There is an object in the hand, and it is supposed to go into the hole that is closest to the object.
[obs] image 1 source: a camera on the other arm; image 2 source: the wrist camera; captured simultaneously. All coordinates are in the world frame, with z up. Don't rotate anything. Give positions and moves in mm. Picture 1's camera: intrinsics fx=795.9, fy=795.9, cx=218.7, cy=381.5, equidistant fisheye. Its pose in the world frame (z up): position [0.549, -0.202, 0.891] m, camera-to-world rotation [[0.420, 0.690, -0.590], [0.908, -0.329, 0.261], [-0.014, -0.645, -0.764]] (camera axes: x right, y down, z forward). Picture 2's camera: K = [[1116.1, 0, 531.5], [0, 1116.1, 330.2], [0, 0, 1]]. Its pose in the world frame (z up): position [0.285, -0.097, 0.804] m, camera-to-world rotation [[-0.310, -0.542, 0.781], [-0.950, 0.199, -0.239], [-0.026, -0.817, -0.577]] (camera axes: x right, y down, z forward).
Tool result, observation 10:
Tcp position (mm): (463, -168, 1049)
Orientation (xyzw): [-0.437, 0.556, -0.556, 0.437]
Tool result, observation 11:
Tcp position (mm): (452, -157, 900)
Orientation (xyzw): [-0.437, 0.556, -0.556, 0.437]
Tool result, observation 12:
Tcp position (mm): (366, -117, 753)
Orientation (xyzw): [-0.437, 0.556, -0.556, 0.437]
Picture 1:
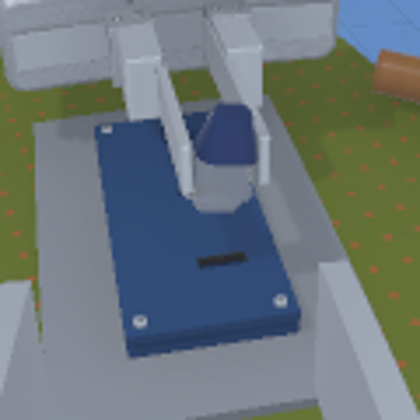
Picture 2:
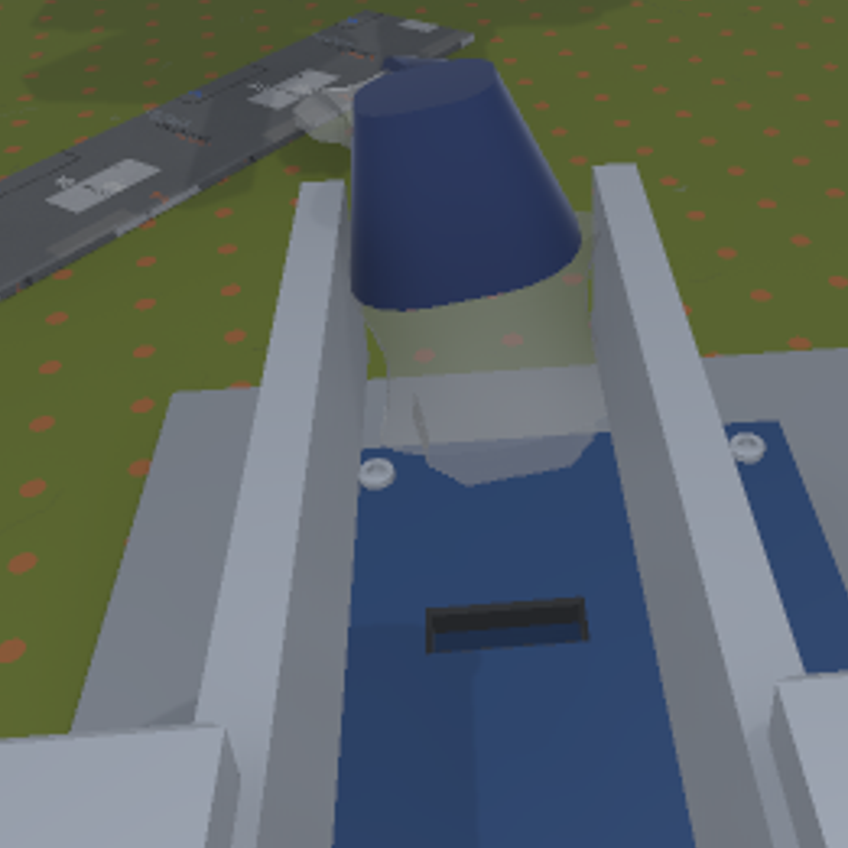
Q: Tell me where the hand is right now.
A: (366, -117, 753)
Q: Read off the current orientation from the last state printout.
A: [-0.437, 0.556, -0.556, 0.437]
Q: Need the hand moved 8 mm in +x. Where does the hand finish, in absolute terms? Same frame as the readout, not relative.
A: (374, -117, 753)
